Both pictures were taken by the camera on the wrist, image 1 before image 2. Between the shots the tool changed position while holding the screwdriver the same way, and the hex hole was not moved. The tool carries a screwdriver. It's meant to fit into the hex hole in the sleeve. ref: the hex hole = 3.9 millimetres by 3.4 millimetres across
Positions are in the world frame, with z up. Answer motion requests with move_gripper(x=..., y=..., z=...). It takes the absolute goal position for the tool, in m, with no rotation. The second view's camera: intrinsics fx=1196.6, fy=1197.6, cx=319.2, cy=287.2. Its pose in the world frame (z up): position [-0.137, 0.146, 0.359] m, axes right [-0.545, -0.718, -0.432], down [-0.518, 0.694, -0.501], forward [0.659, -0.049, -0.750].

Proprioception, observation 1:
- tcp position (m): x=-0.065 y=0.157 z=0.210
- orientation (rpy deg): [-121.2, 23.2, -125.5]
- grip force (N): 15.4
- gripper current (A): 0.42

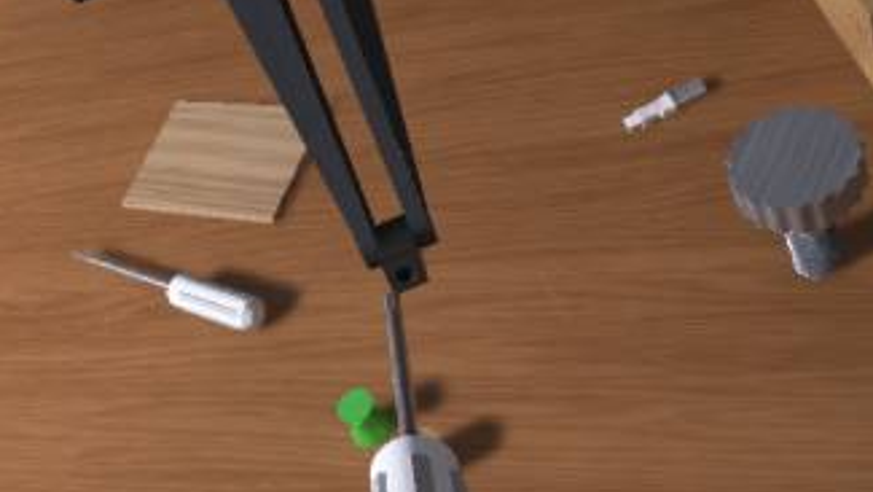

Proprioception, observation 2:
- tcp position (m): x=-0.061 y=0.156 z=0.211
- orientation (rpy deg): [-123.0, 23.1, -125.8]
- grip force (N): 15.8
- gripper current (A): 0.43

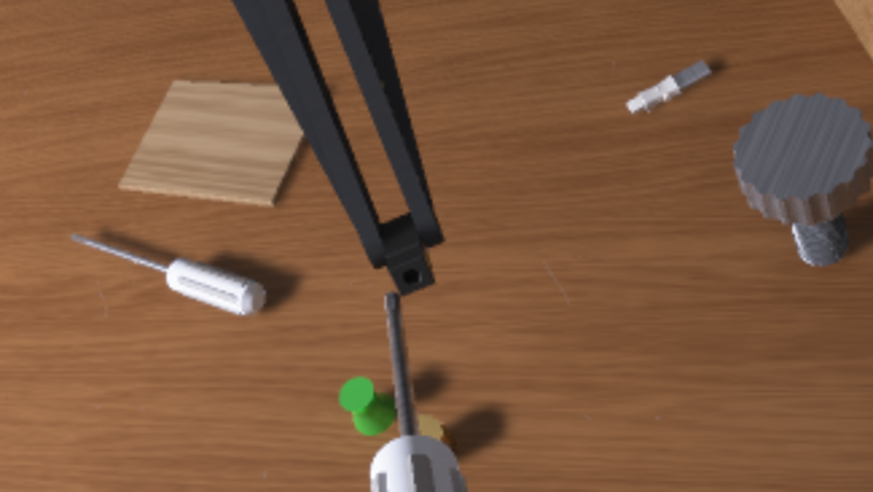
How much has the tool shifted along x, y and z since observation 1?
x=0.004 y=-0.001 z=0.001
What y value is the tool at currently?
0.156 m
